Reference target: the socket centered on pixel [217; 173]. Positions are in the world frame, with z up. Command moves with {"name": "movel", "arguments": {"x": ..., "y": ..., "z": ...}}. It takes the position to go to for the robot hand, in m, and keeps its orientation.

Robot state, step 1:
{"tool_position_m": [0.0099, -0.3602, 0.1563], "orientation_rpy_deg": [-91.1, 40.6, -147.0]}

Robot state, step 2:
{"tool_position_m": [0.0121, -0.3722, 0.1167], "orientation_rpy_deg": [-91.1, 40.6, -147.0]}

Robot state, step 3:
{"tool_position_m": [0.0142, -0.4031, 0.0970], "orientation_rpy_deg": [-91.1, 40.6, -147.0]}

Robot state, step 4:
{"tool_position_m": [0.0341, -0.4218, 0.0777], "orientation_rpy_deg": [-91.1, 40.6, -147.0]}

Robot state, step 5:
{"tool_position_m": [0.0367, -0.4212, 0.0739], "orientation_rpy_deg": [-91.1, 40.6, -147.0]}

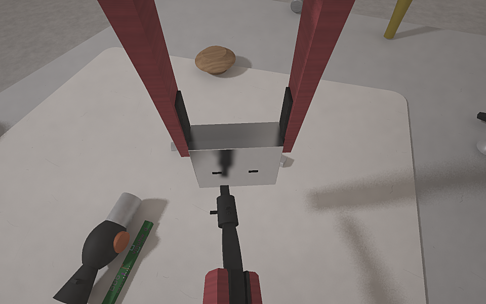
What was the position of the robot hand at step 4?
[0.0341, -0.4218, 0.0777]
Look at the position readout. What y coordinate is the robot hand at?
-0.4212 m
